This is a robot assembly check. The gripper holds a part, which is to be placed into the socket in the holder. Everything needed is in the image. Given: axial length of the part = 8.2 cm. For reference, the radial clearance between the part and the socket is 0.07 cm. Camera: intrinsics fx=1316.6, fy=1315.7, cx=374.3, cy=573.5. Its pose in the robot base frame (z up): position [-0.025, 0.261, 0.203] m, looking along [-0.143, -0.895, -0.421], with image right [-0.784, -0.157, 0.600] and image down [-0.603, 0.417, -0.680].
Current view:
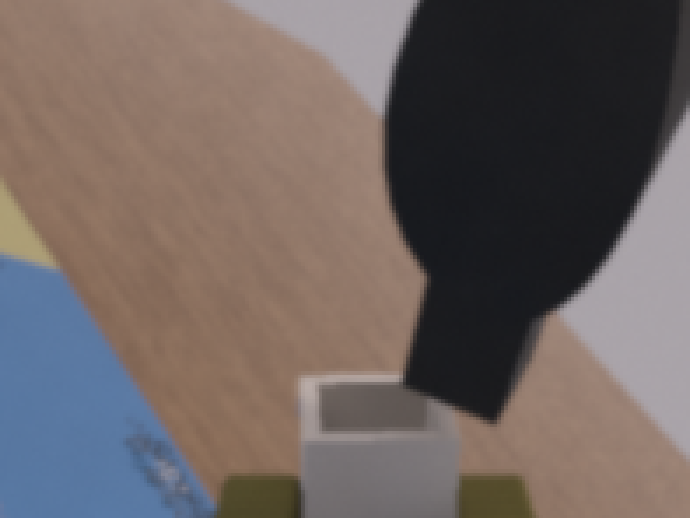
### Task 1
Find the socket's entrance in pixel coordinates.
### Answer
[376, 405]

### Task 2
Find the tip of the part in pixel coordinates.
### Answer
[466, 375]

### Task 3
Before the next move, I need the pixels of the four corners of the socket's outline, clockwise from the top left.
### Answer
[317, 382], [427, 380], [439, 430], [320, 432]

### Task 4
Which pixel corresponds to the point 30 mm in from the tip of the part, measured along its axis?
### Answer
[551, 93]

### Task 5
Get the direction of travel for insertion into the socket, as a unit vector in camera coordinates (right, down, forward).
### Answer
[-0.01, 0.84, 0.54]

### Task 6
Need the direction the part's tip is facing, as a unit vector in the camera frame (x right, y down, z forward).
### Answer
[-0.16, 0.59, 0.79]

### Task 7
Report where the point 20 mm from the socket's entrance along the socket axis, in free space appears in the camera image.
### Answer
[378, 195]

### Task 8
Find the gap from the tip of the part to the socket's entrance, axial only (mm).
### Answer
3.5 mm

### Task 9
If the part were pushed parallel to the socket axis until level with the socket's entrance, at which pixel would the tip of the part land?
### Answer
[464, 409]

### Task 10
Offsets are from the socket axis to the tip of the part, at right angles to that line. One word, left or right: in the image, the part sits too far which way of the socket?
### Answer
right

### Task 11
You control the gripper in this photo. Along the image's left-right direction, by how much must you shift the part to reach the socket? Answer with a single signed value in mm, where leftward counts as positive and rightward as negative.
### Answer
+8.3 mm

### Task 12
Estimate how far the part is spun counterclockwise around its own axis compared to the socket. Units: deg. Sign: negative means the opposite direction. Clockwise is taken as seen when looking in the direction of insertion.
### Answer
-26

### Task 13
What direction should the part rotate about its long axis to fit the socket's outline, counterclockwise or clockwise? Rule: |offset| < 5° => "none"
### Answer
Counterclockwise

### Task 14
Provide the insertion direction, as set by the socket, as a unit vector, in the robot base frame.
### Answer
[-0.58, -0.13, -0.81]

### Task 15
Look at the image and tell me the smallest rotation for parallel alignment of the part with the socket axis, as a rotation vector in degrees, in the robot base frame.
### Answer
[15, 12, -12]

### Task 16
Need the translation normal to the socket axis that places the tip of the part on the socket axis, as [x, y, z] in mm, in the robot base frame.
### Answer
[6.7, 0.7, -4.9]

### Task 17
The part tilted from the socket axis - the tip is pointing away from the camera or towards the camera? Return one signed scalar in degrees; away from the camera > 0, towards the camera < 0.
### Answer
20

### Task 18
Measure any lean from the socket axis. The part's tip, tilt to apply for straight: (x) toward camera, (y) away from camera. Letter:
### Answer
x

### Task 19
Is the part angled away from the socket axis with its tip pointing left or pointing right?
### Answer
Left

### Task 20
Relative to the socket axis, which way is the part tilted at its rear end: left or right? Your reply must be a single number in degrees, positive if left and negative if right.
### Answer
-9

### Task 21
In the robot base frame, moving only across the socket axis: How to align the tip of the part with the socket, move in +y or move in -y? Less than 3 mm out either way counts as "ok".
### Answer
ok

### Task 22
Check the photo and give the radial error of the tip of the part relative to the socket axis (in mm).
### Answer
8.4 mm
